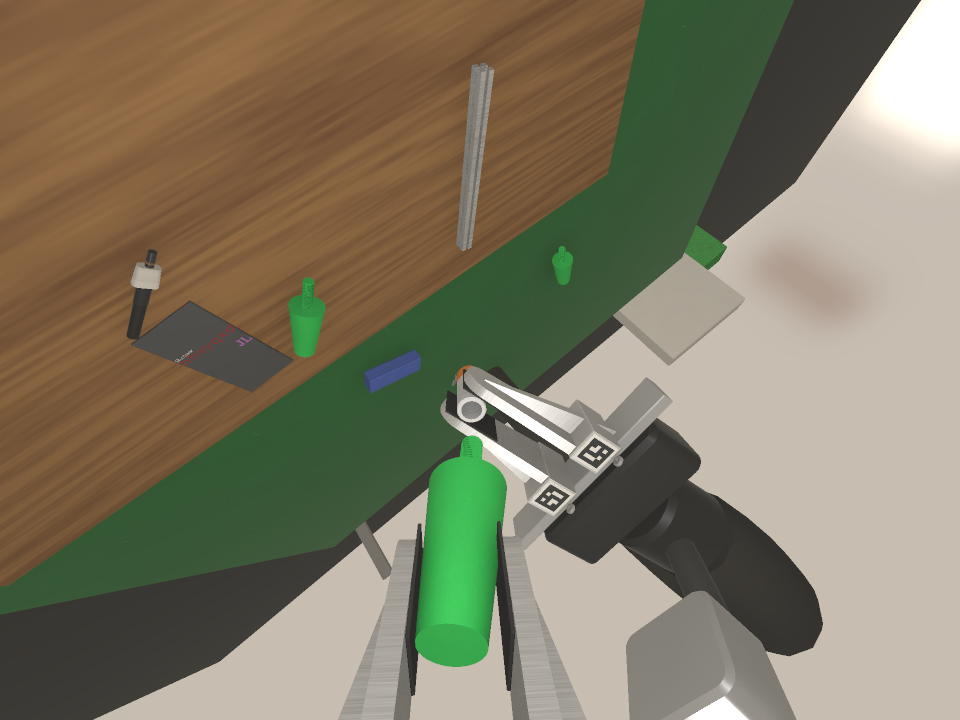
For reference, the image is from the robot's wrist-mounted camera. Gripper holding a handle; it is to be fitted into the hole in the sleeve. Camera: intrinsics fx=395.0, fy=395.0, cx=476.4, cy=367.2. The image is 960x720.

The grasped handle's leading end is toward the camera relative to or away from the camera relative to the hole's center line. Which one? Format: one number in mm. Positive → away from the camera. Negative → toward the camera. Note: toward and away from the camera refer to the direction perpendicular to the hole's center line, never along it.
-1
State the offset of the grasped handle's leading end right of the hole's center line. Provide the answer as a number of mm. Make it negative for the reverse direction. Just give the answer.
-1
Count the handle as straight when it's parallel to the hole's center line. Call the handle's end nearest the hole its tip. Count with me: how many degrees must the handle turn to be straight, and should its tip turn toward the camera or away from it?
2 degrees, away from the camera.
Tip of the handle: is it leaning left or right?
Right.
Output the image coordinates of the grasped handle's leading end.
[472, 443]
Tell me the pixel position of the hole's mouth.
[471, 410]
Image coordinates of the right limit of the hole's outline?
[482, 409]
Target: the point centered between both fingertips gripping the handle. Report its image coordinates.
[459, 549]
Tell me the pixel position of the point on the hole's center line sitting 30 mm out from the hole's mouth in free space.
[474, 451]
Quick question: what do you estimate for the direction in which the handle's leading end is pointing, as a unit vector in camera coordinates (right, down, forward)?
[0.05, -0.44, 0.89]
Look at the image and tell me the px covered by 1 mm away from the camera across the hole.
2.0
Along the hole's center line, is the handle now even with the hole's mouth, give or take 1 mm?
no
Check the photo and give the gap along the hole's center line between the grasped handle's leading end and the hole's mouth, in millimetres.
27 mm
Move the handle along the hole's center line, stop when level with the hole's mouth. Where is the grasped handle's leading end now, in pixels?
[470, 407]
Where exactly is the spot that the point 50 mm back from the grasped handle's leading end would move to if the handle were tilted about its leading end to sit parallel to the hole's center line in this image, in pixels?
[479, 556]
